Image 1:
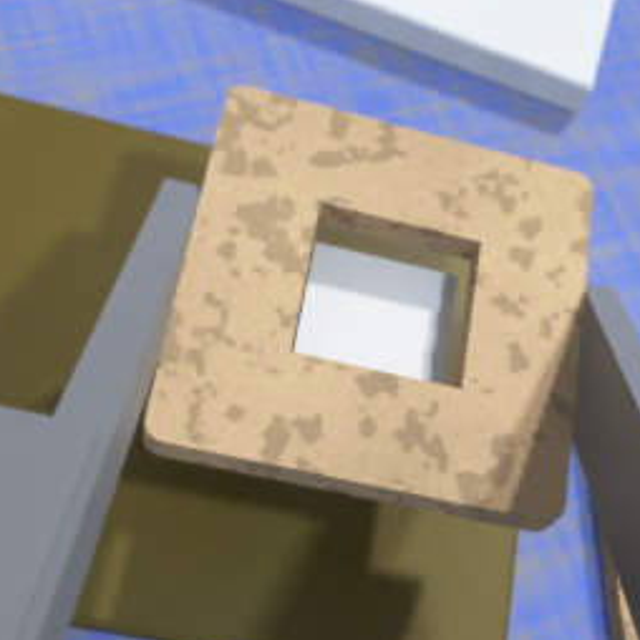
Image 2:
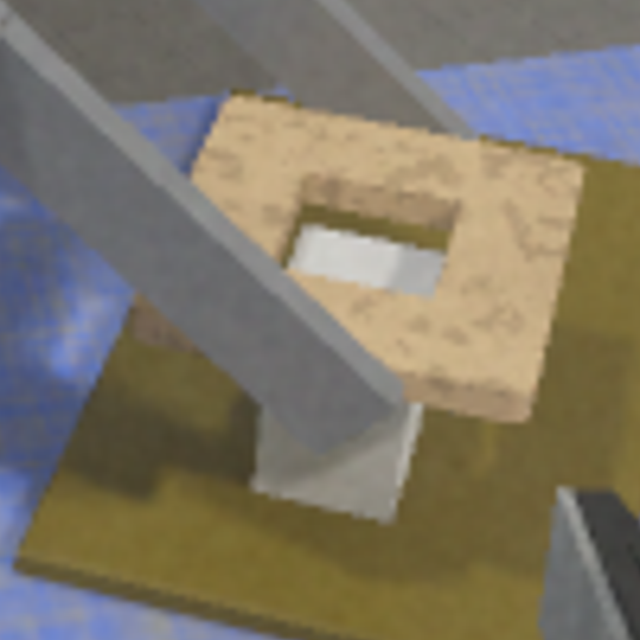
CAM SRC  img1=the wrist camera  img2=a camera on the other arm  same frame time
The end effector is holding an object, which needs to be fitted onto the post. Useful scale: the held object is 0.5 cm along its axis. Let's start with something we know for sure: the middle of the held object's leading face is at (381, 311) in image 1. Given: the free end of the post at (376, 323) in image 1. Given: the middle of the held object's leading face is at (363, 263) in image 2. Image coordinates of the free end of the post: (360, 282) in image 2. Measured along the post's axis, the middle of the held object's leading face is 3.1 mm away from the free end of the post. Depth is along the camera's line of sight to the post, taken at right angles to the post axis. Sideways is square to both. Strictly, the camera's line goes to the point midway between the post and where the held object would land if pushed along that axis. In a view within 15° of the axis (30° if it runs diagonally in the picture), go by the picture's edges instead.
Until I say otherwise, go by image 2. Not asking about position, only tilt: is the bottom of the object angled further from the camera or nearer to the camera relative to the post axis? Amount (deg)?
0°
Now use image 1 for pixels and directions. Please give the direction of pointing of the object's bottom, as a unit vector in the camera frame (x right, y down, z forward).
[-0.26, 0.40, 0.88]
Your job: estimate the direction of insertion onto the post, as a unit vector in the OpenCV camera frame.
[-0.26, 0.40, 0.88]
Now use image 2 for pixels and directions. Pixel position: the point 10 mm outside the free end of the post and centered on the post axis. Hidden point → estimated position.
(368, 219)
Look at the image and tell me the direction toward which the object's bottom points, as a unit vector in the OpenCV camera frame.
[-0.02, 0.78, 0.62]
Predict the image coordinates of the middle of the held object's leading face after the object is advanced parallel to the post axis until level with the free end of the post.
(361, 282)
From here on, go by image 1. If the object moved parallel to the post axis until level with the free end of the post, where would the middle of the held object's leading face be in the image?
(376, 322)
